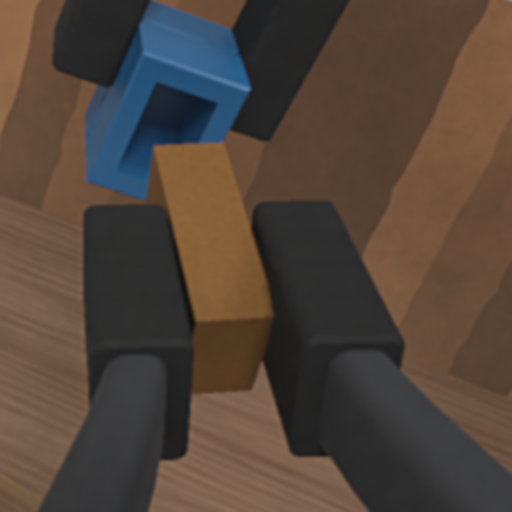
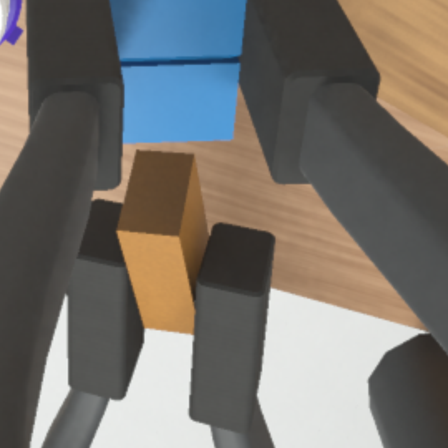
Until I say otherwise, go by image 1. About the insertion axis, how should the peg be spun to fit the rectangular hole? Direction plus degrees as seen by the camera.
CW 18°
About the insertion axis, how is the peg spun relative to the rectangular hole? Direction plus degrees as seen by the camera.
CCW 18°
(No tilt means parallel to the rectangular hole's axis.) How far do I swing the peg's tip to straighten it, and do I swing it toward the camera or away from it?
17°, away from the camera
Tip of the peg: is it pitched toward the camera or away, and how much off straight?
Toward, 17°
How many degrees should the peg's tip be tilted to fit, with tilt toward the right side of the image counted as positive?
4°
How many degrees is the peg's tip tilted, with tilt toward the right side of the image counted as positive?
-4°
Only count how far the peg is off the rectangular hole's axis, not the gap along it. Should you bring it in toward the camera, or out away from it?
Out away from it
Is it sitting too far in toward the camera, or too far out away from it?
Too far in toward the camera
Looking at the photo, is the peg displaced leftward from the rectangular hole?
No
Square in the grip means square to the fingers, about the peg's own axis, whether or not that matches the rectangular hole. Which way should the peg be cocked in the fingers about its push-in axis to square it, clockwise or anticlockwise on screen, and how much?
anticlockwise, 3°
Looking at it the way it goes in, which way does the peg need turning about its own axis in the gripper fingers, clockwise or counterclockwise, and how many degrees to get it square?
3° counterclockwise
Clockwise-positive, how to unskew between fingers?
-3°
